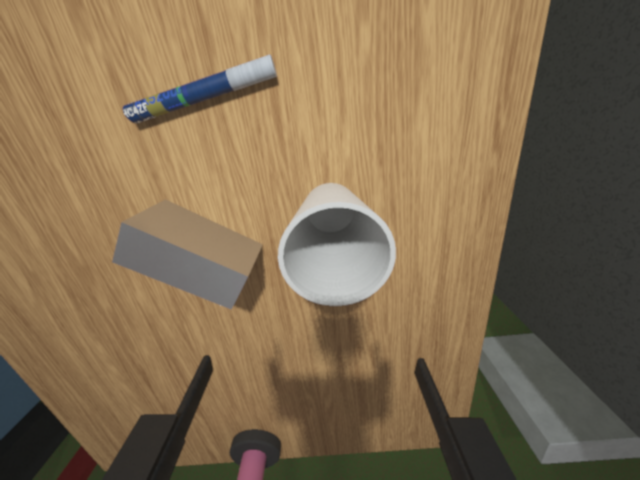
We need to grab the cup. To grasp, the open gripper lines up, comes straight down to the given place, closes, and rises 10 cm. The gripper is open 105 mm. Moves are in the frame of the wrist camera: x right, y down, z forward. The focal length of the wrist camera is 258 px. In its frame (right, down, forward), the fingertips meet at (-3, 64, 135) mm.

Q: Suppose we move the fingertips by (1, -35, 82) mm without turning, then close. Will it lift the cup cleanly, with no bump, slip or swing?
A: No.
